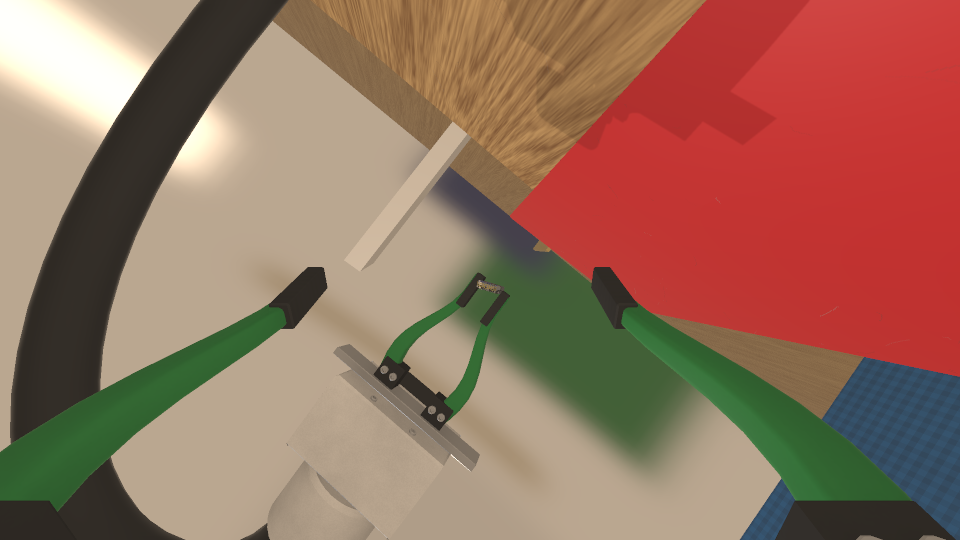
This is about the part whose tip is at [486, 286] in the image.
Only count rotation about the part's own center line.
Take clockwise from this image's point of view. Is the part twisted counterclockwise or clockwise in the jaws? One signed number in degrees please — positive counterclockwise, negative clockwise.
20

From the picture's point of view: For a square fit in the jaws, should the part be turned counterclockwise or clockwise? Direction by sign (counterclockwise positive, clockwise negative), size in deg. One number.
-20

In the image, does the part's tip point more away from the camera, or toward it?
Toward

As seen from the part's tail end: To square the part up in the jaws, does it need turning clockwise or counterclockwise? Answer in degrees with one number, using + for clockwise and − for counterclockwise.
-20
